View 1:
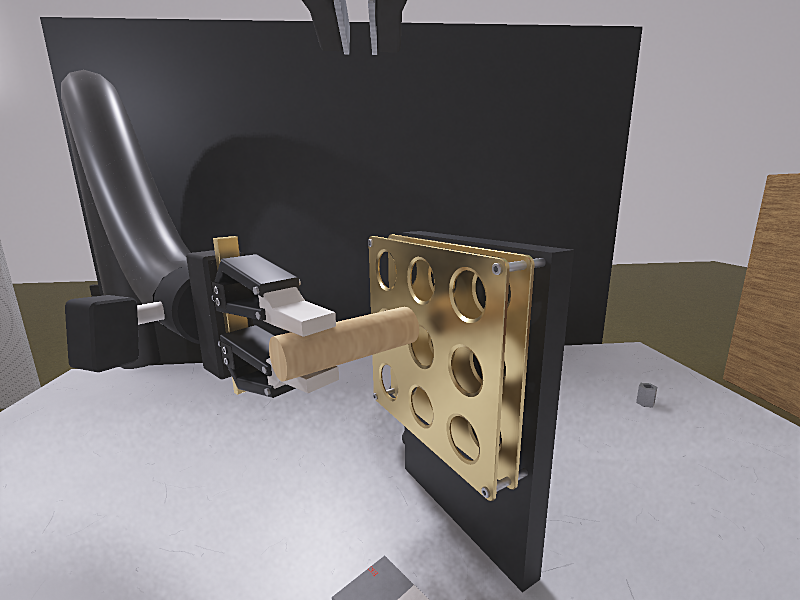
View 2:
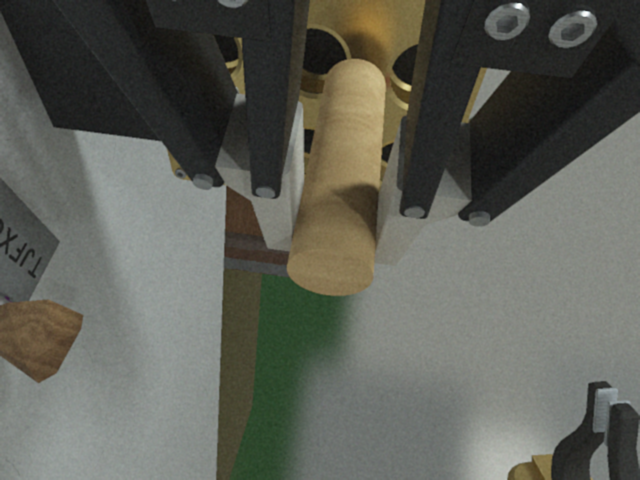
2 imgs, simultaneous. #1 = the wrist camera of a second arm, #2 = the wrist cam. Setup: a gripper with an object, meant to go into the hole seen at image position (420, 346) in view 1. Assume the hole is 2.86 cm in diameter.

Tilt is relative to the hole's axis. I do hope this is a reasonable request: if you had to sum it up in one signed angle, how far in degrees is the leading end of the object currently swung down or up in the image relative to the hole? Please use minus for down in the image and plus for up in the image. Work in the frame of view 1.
+2.5°
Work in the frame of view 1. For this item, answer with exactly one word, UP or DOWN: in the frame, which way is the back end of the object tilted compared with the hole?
DOWN
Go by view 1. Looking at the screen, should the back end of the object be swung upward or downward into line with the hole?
upward
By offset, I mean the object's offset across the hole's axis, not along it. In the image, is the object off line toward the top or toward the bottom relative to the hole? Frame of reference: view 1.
Toward the top
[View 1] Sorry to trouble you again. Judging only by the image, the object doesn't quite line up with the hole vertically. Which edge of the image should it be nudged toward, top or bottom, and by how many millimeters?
Bottom, 16.4 mm
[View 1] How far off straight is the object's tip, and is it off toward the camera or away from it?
6.0°, away from the camera
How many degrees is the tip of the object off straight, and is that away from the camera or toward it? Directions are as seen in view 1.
6.0°, away from the camera
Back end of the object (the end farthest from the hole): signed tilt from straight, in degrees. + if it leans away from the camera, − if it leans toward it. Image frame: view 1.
-6.0°
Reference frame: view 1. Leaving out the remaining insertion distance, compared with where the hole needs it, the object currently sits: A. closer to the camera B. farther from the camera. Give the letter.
A
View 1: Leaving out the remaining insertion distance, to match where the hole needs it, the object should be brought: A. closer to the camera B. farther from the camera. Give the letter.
B
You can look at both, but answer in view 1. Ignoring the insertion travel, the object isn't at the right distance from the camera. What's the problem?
It's too close to the camera.
